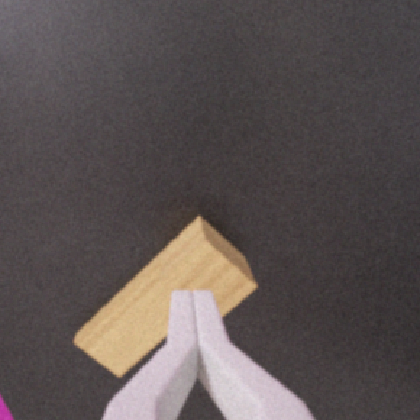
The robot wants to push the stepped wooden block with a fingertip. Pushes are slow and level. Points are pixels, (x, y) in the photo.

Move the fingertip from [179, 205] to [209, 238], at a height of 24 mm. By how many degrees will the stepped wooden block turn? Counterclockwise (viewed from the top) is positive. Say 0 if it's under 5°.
-11
